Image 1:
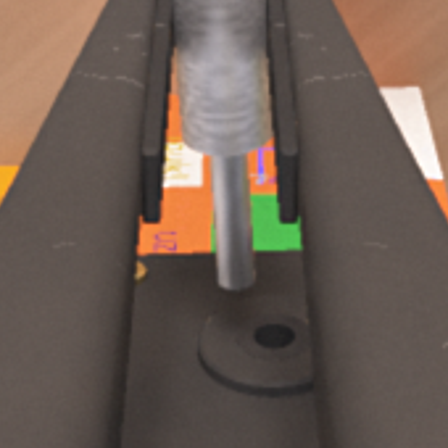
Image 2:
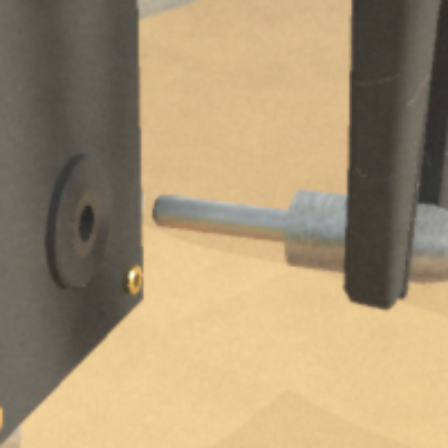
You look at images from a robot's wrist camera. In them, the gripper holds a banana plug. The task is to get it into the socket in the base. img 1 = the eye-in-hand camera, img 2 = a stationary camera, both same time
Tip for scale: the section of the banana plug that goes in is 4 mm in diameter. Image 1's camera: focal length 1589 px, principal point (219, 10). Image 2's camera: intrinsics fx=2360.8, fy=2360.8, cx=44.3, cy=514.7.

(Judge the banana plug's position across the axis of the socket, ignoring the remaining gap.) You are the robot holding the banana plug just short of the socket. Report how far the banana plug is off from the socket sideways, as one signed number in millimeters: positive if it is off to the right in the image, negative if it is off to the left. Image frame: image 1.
-3.9 mm
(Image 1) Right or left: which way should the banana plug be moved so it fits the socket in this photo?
right
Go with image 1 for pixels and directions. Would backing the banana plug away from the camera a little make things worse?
No
